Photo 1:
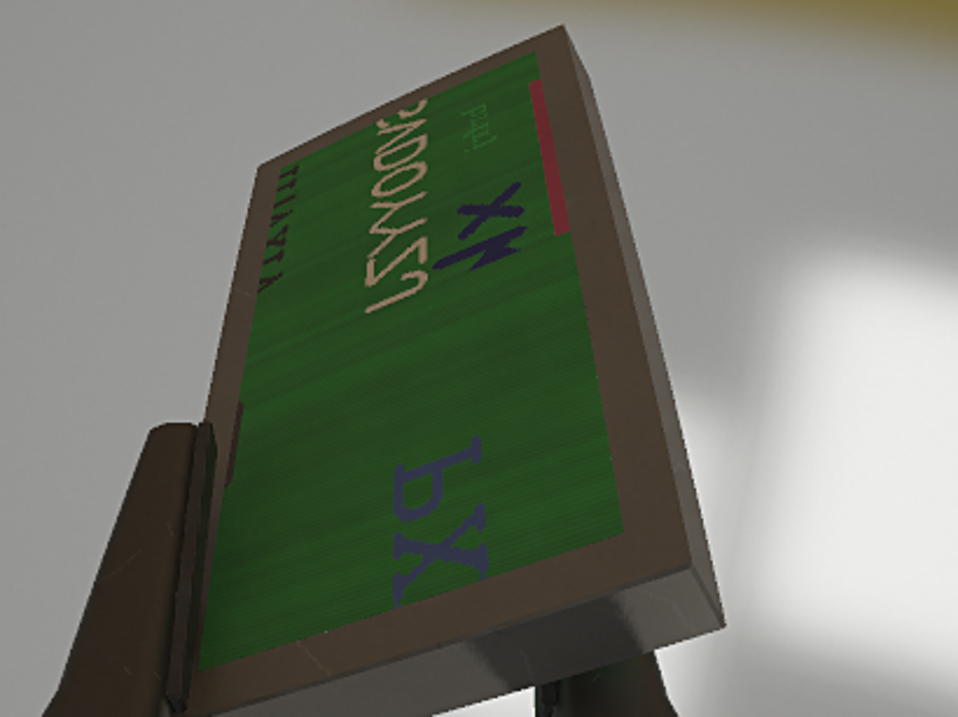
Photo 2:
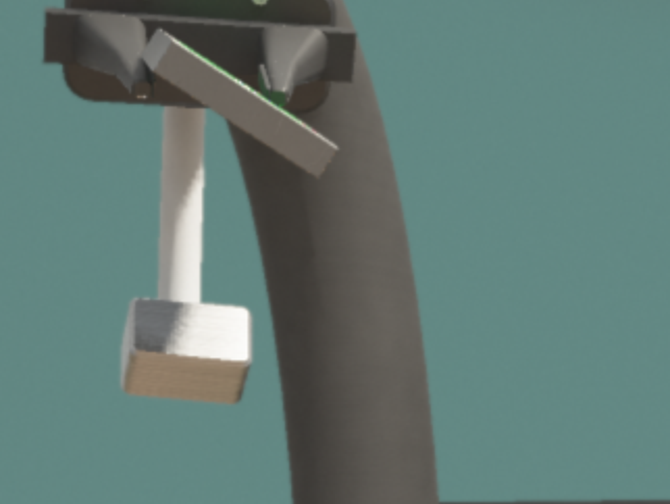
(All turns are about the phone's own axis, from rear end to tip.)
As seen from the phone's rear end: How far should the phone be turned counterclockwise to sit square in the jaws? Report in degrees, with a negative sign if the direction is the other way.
-30

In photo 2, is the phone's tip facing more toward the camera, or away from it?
toward
